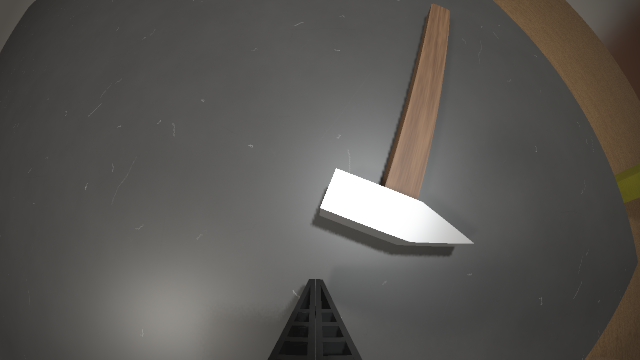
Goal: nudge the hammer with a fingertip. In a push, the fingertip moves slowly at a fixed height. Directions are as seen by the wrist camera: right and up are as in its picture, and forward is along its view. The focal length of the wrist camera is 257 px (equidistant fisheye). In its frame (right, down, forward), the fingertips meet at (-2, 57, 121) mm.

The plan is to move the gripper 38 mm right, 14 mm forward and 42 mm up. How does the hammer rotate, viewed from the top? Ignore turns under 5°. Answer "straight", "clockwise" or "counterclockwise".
straight
